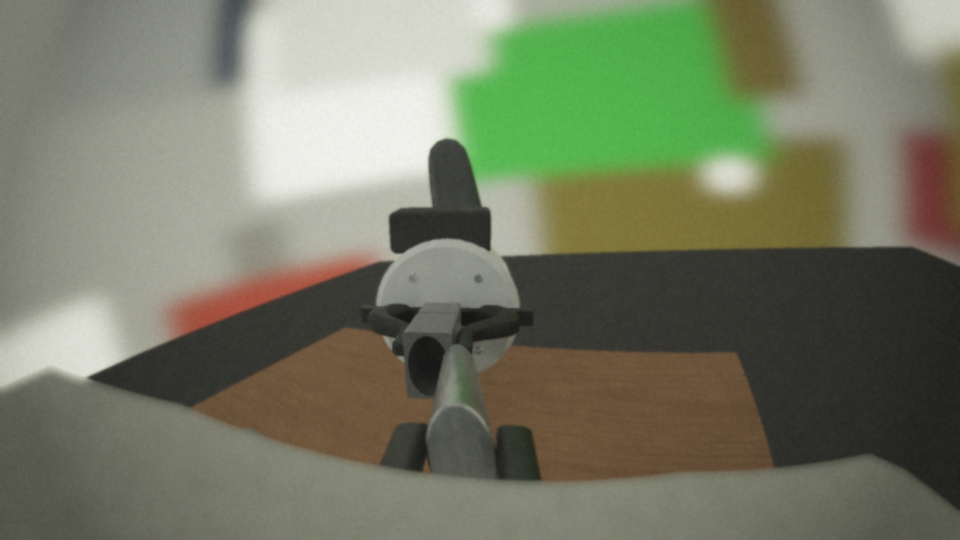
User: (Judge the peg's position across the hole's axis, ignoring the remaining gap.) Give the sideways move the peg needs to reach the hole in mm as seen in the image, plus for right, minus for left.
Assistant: -11.6 mm

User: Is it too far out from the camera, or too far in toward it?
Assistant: Too far in toward the camera, 3.5 mm.

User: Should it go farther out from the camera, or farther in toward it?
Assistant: Farther out from the camera, 3.5 mm.

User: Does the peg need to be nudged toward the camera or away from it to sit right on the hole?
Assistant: Away from it

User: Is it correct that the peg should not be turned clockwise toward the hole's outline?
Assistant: No

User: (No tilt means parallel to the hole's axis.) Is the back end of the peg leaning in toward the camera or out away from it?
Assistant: toward

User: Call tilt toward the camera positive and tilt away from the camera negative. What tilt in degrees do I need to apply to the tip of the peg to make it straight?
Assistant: +13°

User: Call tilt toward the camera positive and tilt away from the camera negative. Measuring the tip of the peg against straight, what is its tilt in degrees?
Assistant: -13°

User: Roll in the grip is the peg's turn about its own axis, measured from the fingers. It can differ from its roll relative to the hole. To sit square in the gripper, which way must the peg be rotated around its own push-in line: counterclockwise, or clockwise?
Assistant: It must be rotated clockwise, by 9 degrees.

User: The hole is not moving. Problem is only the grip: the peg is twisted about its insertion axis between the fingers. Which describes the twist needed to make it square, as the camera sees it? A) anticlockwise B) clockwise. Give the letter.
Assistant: B
